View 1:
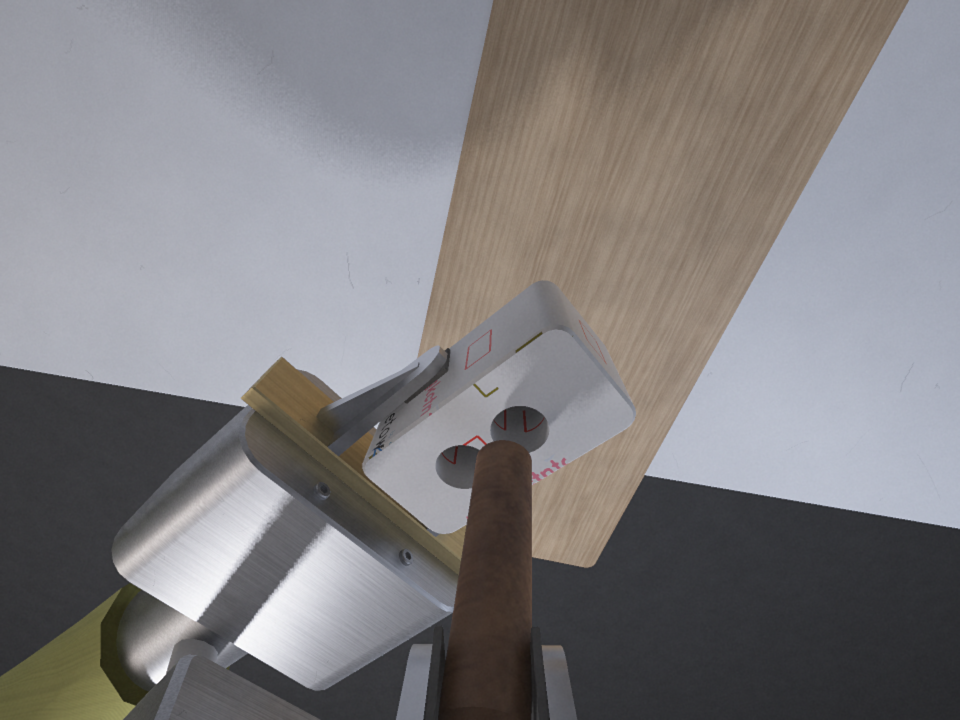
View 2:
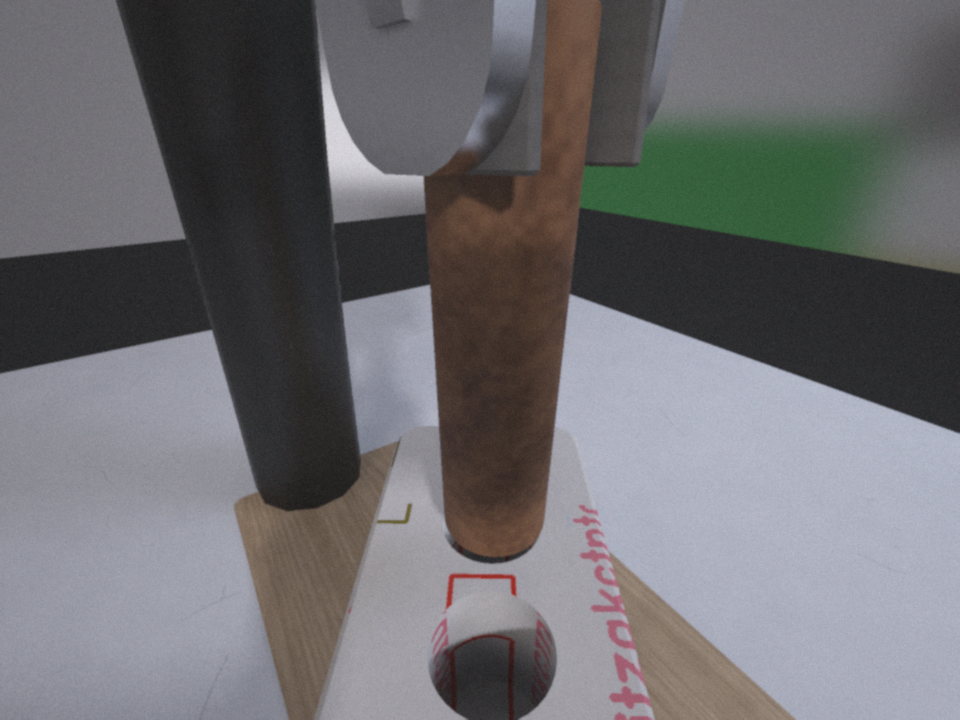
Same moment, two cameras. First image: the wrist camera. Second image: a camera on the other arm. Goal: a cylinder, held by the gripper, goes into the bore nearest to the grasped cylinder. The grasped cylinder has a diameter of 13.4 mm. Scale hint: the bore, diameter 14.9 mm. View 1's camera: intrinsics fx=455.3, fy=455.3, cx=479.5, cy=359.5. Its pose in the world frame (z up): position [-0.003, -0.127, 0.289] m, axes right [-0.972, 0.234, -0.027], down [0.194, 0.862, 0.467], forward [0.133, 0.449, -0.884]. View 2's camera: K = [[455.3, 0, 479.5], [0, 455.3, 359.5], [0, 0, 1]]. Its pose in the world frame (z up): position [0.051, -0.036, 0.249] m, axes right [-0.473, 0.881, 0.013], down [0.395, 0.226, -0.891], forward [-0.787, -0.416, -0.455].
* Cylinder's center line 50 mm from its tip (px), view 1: [486, 690]
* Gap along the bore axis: 7 mm
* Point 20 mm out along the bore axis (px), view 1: [523, 486]
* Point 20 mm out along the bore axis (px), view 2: [492, 412]
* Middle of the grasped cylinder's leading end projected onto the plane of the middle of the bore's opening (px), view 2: [493, 551]

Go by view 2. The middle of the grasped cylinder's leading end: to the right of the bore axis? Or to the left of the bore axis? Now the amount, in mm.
0 mm
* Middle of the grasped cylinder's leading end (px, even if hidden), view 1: [504, 458]
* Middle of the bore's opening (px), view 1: [519, 430]
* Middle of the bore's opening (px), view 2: [491, 522]
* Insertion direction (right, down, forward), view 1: [0.04, -0.45, 0.89]
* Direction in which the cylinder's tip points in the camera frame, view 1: [0.10, -0.51, 0.86]
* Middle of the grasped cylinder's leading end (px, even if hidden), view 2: [494, 517]

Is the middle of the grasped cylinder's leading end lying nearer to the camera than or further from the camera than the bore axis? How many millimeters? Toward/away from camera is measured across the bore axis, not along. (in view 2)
Nearer, 5 mm

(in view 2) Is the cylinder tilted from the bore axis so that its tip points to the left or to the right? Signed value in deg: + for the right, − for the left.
-1

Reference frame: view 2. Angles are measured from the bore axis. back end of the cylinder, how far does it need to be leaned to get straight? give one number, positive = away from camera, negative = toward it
+5°

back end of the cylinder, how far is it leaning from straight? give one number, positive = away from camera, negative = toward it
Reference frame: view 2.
-5°
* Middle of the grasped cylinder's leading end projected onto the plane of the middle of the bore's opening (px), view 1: [504, 442]
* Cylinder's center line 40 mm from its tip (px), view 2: [501, 218]
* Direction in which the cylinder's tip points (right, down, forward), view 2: [0.00, 0.85, 0.53]

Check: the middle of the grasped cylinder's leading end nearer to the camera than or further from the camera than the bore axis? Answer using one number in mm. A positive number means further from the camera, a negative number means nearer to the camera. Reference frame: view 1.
3
